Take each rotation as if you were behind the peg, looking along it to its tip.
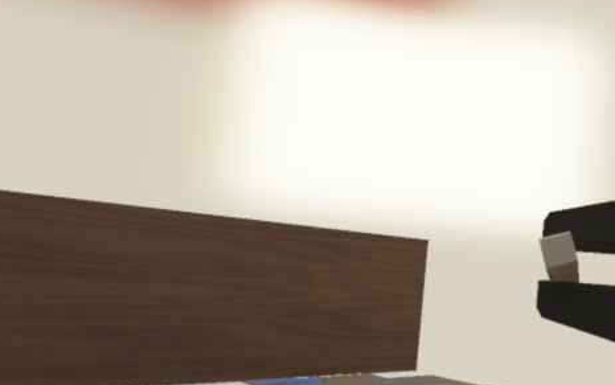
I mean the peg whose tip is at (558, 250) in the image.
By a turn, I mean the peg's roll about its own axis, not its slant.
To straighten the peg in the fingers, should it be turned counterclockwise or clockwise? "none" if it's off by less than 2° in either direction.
counterclockwise
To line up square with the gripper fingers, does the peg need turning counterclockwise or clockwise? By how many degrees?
counterclockwise, 18°
